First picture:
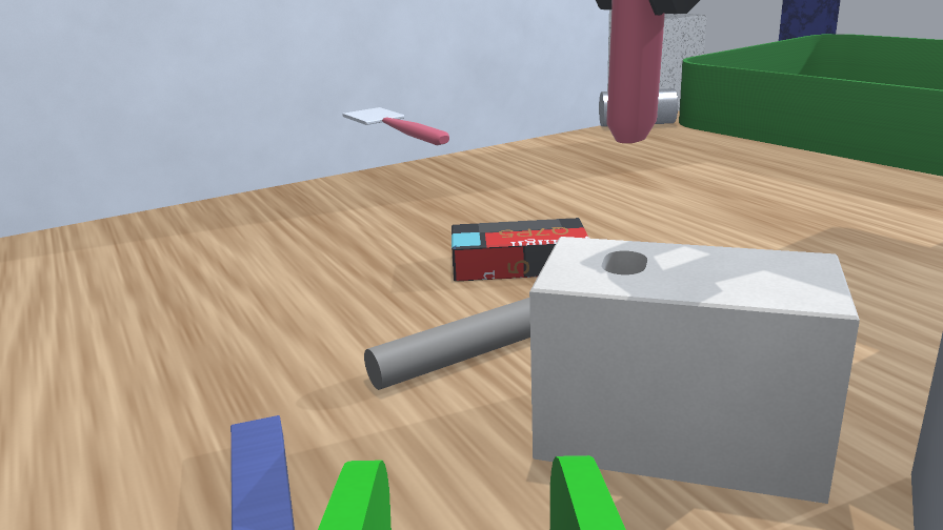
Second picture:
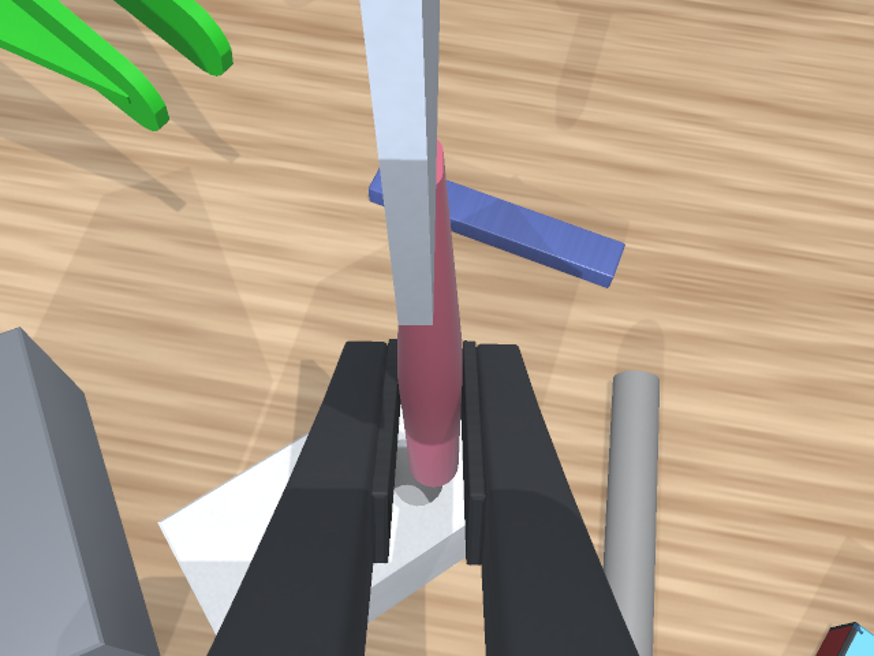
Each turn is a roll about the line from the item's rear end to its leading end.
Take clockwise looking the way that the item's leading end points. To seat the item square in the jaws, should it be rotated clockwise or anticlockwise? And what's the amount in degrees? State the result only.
0°
